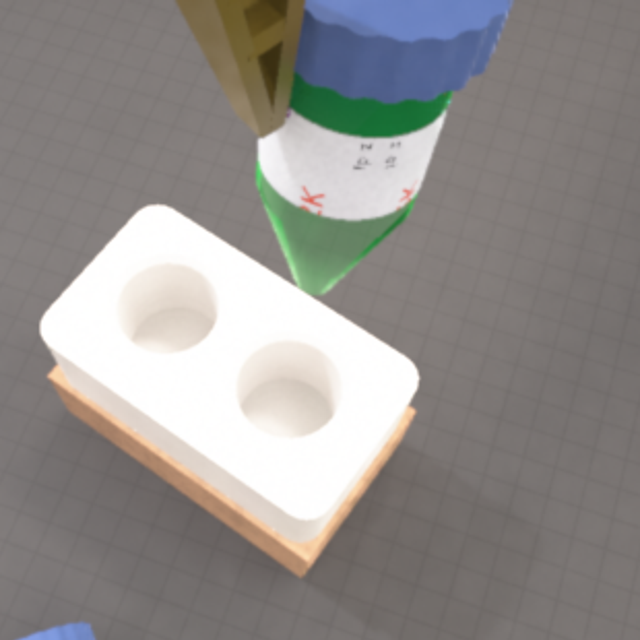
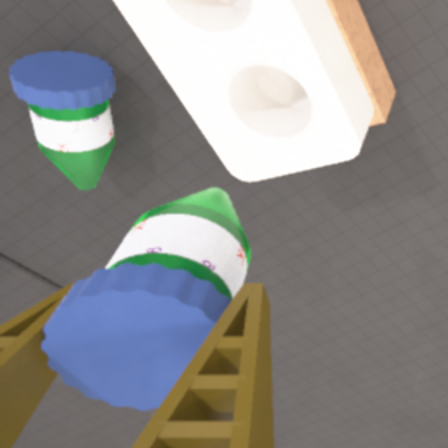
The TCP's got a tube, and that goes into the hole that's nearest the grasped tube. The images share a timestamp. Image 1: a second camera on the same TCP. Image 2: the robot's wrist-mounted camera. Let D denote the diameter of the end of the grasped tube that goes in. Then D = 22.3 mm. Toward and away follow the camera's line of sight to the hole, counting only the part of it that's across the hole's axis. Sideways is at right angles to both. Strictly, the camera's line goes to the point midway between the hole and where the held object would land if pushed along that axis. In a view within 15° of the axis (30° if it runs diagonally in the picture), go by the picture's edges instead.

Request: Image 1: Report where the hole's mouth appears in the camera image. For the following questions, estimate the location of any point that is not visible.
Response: (289, 385)
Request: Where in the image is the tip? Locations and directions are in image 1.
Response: (313, 281)
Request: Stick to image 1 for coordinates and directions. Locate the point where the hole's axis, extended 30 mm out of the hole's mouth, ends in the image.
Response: (296, 314)
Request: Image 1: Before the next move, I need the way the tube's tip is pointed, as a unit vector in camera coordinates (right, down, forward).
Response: [-0.08, 0.45, 0.89]
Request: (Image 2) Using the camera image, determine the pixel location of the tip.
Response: (216, 198)
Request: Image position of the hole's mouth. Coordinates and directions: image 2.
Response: (268, 105)
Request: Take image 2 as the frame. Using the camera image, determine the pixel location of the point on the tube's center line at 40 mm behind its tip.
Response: (160, 316)
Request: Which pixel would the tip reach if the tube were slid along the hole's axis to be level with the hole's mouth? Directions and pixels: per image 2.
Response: (274, 112)
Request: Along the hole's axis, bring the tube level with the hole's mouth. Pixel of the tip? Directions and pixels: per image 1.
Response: (298, 389)
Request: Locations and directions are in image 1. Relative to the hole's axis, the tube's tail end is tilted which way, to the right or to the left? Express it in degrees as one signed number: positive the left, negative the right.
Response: -4
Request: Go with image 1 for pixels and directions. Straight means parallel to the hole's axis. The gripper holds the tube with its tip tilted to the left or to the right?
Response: The tip is tilted to the left.
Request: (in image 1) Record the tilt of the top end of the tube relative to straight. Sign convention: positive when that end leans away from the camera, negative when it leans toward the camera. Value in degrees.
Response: 10°
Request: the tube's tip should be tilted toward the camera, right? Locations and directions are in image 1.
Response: no
